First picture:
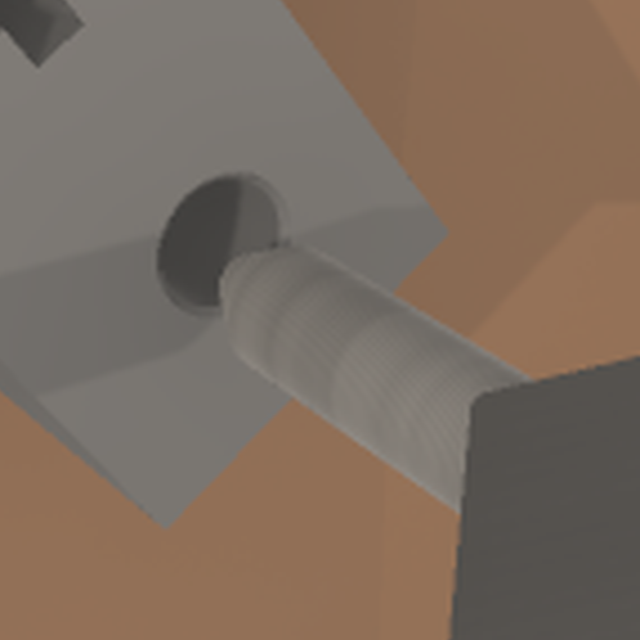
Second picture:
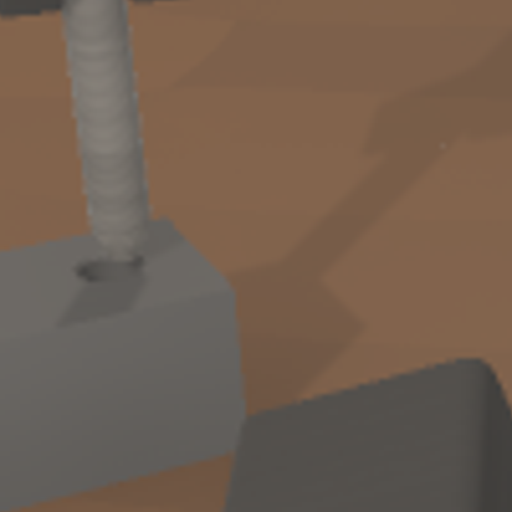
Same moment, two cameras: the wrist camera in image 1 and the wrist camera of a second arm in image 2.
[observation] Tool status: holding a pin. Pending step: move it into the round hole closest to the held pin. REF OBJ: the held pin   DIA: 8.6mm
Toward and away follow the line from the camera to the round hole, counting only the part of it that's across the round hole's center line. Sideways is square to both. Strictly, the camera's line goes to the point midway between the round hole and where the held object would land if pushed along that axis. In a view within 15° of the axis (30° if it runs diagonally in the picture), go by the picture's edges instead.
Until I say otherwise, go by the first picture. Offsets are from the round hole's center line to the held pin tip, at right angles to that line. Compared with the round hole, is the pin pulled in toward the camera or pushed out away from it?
Pushed out
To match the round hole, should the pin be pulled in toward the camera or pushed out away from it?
Pulled in
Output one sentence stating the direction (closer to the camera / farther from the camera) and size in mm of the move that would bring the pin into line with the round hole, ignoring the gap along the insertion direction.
Move it 1.9 mm closer to the camera.
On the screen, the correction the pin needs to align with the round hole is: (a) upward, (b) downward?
(a) upward
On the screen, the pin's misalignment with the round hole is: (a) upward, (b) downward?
(b) downward
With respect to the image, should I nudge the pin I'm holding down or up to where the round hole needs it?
up
